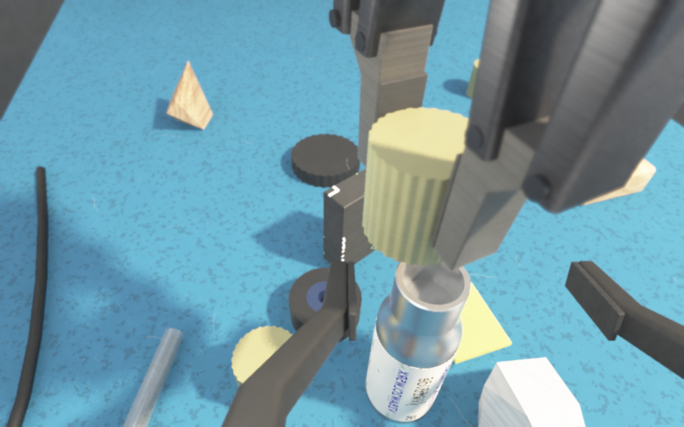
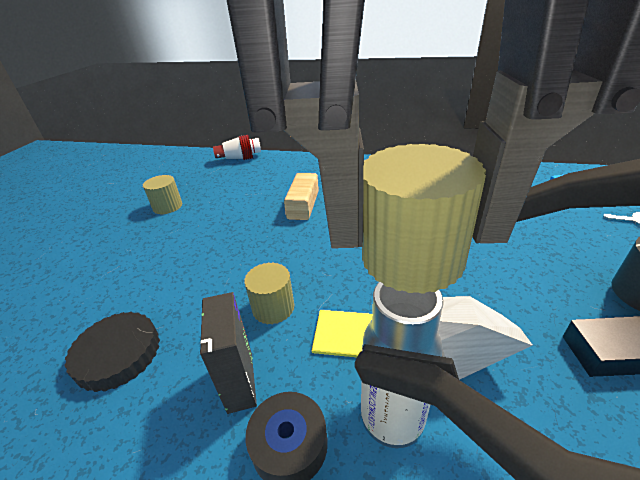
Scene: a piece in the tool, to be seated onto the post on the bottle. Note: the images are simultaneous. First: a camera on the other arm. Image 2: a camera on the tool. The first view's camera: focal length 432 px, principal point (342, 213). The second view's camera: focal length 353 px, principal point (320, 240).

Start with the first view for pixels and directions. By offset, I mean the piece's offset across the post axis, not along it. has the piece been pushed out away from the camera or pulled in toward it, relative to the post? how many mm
pulled in toward the camera, 5.7 mm
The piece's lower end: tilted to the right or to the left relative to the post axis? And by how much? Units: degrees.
Right, 1°
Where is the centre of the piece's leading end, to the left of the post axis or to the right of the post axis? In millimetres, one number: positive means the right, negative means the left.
-9.8
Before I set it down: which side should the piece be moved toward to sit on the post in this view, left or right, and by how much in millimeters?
Right, 9.8 millimeters
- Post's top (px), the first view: (433, 278)
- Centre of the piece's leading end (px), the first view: (414, 225)
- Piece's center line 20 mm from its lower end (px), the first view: (425, 171)
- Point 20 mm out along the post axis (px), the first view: (444, 240)
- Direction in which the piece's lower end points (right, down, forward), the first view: [-0.02, 0.72, 0.70]
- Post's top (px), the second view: (407, 295)
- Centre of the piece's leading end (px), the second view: (412, 256)
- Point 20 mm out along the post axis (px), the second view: (412, 255)
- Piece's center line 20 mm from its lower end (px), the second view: (417, 201)
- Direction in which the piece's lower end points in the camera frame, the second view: [0.09, 0.79, 0.61]
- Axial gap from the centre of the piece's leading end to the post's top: 28.9 mm
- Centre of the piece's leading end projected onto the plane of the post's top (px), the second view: (404, 318)
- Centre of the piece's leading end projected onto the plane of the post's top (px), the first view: (401, 282)
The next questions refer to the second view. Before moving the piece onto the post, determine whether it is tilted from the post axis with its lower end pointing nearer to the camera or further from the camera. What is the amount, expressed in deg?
Further, 1°
